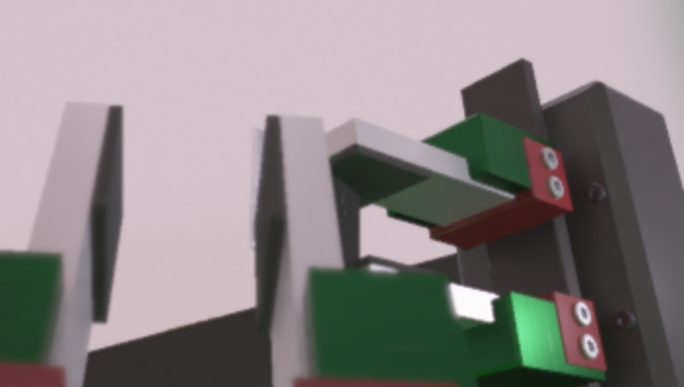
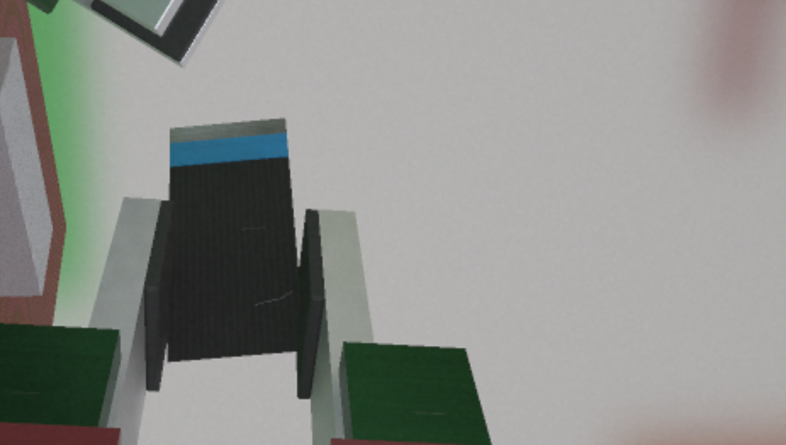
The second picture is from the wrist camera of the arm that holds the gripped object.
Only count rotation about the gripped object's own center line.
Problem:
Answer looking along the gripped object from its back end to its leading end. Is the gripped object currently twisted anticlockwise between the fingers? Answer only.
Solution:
Yes

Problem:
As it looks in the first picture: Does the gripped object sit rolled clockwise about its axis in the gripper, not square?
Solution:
Yes
